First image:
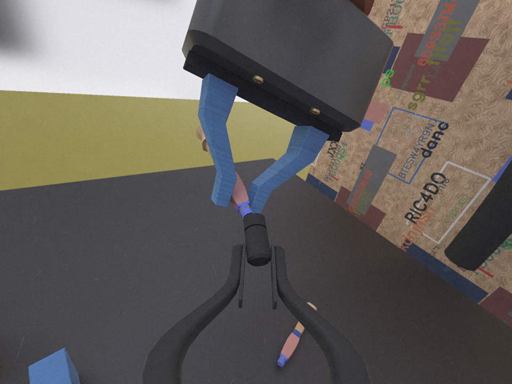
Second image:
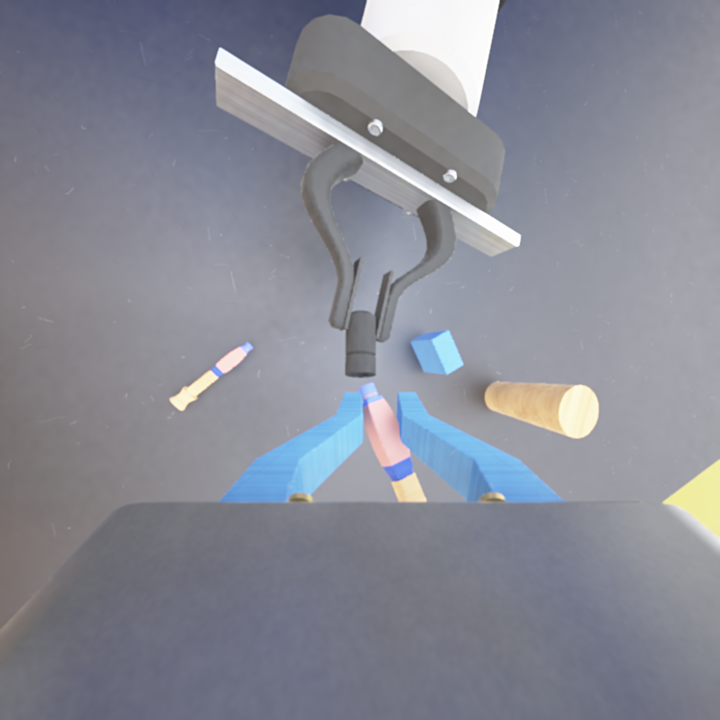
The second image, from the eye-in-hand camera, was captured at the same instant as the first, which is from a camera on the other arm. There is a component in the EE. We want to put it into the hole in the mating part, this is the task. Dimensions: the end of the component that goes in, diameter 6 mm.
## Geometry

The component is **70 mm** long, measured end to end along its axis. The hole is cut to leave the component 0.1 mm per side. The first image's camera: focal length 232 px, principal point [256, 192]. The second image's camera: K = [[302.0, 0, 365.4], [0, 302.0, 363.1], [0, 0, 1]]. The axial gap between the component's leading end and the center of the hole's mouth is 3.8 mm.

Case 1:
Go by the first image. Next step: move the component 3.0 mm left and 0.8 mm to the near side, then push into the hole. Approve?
Not yet. That move goes the wrong way. Swing the component's rear end 18.6° right and 11.8° to the far side, pivoting on its tip. Shift the component 3.0 mm right and 0.8 mm to the near side. Then slide it straight in.
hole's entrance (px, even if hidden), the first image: [254, 219]
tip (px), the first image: [248, 215]
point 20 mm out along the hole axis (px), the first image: [250, 192]
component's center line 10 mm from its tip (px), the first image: [240, 201]
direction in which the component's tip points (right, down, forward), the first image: [0.43, 0.77, -0.46]
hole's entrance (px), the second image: [360, 374]
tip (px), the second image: [365, 385]
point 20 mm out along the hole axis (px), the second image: [360, 429]
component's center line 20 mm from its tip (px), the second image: [386, 436]
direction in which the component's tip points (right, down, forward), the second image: [-0.37, -0.91, 0.20]
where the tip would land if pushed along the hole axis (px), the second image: [365, 376]
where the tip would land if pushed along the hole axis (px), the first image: [248, 221]
